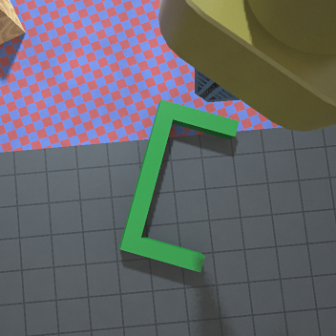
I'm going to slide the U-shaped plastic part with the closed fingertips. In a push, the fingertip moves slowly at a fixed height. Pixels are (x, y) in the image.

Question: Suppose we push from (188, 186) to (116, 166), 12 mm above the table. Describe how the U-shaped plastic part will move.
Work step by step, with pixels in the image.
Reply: In the image, it goes mostly left.
The center of mass is at (165, 180).
The push's line passes through the center of mass.
Pushing left, through the center of mass, slides it with almost no turn.
Answer: It slides along with almost no turn.
